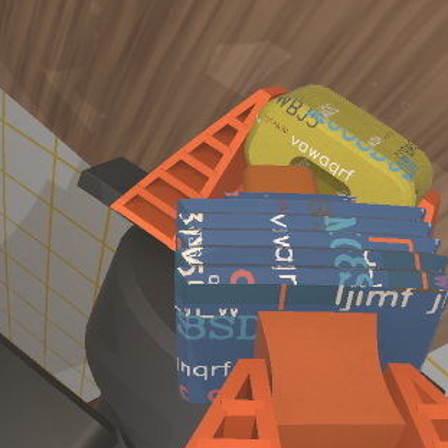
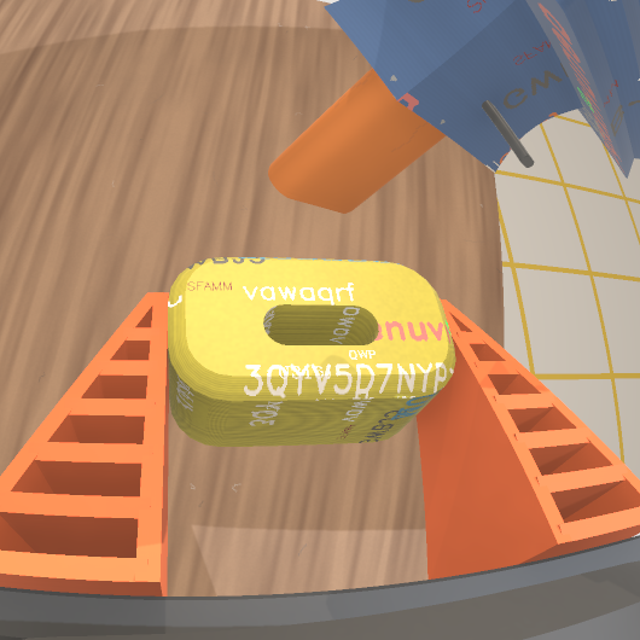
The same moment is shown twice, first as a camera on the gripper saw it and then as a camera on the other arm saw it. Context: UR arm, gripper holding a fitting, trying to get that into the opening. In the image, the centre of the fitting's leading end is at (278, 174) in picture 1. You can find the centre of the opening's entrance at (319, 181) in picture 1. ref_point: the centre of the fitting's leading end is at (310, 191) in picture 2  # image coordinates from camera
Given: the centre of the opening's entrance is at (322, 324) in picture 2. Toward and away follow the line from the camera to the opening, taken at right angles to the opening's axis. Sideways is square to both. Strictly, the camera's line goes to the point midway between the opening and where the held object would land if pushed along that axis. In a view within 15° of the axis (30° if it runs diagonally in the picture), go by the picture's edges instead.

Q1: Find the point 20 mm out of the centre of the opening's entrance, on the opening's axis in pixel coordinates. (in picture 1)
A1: (284, 209)
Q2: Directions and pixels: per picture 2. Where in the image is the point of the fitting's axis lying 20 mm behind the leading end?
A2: (443, 77)
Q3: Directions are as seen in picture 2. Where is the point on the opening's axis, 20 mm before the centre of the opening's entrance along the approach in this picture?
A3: (364, 226)
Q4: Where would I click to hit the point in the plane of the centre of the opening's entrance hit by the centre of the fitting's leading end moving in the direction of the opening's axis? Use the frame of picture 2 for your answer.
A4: (283, 289)
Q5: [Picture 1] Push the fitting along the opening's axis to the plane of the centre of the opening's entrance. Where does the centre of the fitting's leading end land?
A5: (312, 150)
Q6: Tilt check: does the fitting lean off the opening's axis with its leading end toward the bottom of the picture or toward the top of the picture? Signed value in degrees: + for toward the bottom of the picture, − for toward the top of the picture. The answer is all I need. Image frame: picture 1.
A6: -10
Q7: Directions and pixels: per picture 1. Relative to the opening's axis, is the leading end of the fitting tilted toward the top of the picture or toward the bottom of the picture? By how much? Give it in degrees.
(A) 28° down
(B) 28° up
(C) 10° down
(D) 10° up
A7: D
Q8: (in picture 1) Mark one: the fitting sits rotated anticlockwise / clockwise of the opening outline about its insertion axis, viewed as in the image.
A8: anticlockwise
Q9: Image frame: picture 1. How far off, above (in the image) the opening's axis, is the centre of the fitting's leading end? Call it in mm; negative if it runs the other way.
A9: 7.2
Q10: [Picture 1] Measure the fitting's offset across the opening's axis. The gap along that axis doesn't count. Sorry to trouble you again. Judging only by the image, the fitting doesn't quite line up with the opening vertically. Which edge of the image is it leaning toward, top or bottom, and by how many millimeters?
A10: Top, 7.2 mm
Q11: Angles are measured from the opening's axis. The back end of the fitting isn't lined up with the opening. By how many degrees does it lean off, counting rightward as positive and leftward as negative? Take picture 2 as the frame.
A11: +29°
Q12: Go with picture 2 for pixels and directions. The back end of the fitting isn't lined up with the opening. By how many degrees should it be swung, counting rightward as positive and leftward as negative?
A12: -29°
